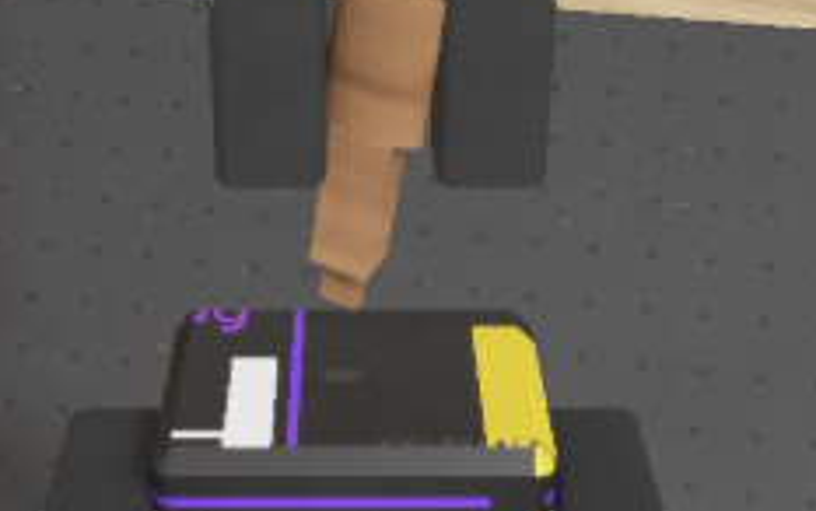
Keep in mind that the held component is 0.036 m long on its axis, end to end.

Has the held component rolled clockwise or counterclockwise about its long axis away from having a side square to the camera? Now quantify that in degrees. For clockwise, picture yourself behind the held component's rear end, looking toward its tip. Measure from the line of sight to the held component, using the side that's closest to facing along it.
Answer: Unclear from this view: somewhere between 42° clockwise and 6° clockwise. A closer look or another angle would help.
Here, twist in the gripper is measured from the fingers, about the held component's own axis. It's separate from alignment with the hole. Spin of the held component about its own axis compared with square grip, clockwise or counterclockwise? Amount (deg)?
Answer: Unclear from this view: probably between 41° clockwise and 4° clockwise. A closer look or another angle would help.
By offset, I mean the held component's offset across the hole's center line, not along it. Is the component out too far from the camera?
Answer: Yes
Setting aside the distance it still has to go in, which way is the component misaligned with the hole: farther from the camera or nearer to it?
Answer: Farther
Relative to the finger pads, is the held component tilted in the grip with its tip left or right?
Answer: Left
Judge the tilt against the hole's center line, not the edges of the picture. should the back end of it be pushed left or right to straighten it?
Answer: left
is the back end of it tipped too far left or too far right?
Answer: right
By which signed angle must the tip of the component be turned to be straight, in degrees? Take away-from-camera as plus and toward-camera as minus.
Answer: -7°
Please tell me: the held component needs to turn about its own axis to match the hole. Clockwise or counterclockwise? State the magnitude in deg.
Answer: Can't tell exactly from this view: probably between 19° counterclockwise and 56° counterclockwise. I'd look again from closer, or from another side.
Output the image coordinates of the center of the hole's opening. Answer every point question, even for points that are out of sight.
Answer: (346, 375)
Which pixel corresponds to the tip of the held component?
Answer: (340, 299)
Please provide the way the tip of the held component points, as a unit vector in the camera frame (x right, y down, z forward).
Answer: [-0.14, 0.80, 0.59]
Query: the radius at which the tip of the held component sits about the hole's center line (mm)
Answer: 6 mm
